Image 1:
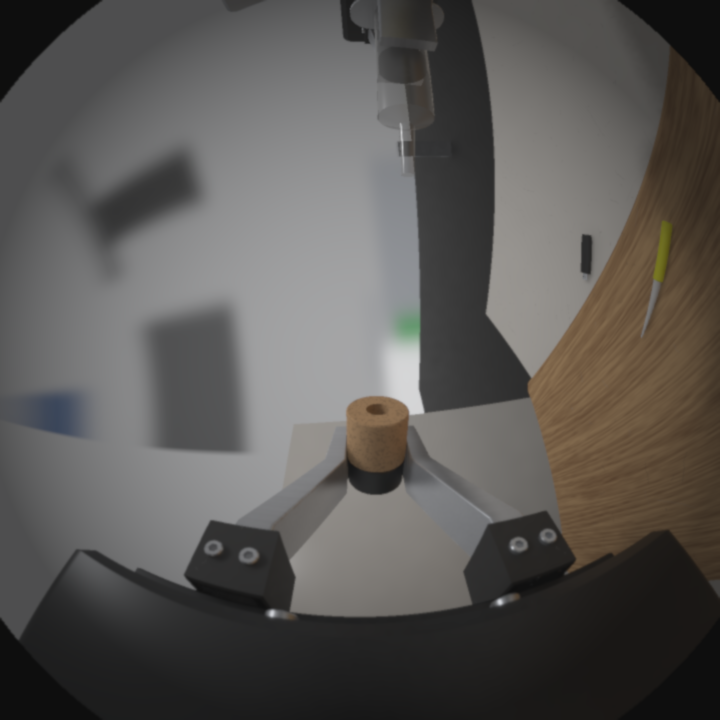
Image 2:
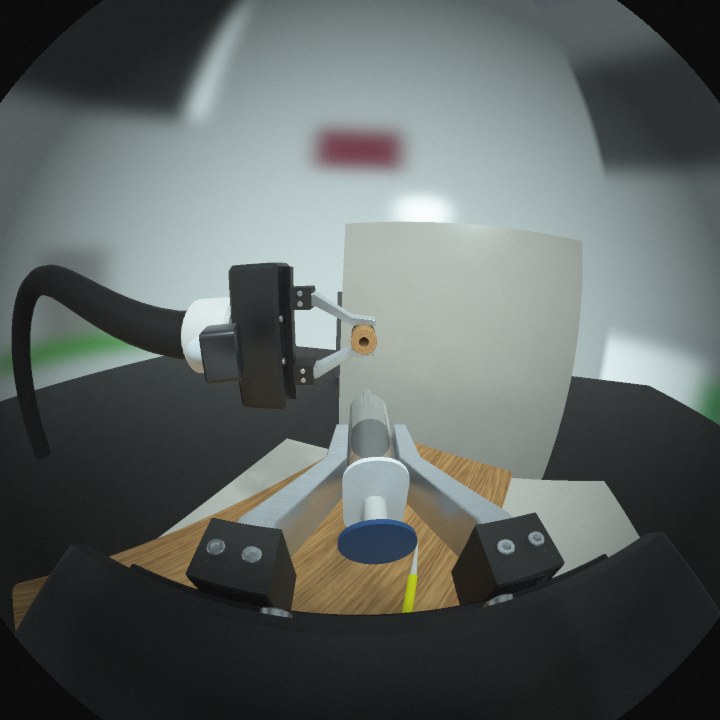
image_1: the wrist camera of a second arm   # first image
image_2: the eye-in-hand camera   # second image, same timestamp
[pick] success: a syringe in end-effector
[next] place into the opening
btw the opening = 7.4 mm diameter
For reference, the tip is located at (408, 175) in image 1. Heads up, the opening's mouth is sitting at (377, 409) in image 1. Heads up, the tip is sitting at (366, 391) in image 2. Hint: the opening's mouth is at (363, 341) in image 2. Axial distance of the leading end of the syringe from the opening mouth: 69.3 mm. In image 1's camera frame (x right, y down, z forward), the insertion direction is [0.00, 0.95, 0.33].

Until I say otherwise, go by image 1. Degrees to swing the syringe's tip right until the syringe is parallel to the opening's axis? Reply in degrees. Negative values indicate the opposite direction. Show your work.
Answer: Tip at (408, 175)
30 mm back along its center line: (404, 92)
If it were straight, that would be at (404, 91)
The difference has a component of 0.2 px left
At about 3.4 px/mm, that's 0.2 / 3.4 = 0.1 mm
Its rear end leans asin(0.1 / 30) = 0° that way
Answer: 0
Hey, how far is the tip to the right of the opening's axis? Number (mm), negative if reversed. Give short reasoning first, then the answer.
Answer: Tip at (408, 175), opening at (377, 409)
Gap along the axis ≈ 69.3 mm
Pushed straight in, it lands at (401, 408)
Its miss has a component of 23.7 px right
Scale that way ≈ 3.19 px/mm
Offset = 23.7 / 3.19 = 7.4 mm
Answer: 7.4
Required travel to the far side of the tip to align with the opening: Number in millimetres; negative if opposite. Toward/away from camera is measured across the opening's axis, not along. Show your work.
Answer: Image 1: tip at (408, 175), opening at (377, 409)
Image 2: tip at (366, 391), opening at (363, 341)
Let g be the gap along the axis, d the offset away from image 1's camera, and s the offset to the right in image 1
s ≈ 7.4 mm
In image 1 it looks 60.8 mm out along the axis: 0.87 g + 0.49 d - 0.02 s = 60.8
In image 2 it looks -0.6 mm across the axis (right is positive): 0.98 d - 0.22 s = -0.6
Solving: g = 69.5 mm, d = 1.0 mm
Answer: -1.0
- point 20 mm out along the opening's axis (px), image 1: (379, 347)
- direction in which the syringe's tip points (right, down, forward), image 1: [0.00, 0.95, 0.32]
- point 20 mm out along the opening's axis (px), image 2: (364, 349)
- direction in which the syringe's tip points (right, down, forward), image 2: [-0.01, -0.32, 0.95]
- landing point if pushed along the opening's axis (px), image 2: (363, 351)
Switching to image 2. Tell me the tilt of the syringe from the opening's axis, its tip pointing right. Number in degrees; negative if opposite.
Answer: 0
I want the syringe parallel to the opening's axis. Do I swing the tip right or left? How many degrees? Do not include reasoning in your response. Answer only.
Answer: 0°
